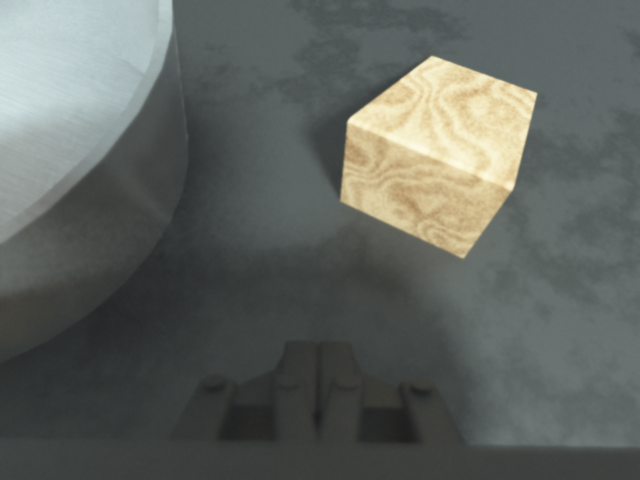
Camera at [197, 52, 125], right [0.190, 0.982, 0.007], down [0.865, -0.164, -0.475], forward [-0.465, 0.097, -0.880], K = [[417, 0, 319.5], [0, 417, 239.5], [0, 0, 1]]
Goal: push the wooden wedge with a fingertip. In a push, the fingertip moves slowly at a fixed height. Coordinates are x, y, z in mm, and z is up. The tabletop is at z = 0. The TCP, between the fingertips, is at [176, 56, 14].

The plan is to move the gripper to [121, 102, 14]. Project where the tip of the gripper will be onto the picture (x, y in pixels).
[423, 176]

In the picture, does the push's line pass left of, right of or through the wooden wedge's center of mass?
Through it

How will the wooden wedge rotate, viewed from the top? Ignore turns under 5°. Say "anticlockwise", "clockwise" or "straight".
straight

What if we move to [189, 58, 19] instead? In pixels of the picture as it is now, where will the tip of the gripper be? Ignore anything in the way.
[338, 424]

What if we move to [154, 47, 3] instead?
[274, 313]

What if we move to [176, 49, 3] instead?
[295, 384]

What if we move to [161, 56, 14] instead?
[307, 314]
